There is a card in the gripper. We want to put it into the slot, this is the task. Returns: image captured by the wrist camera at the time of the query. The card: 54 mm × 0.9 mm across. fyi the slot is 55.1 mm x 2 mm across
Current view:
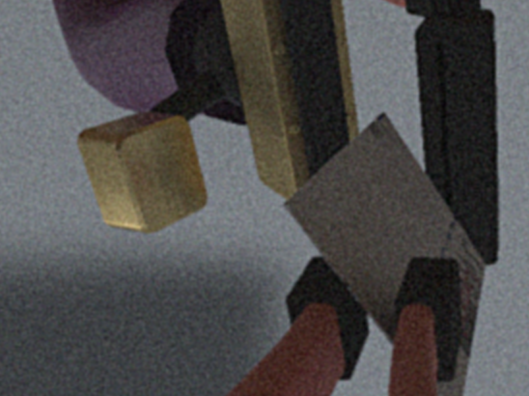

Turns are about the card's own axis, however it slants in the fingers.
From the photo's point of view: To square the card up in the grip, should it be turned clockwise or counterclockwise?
Clockwise

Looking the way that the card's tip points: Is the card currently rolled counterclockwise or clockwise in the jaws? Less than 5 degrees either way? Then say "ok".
Counterclockwise
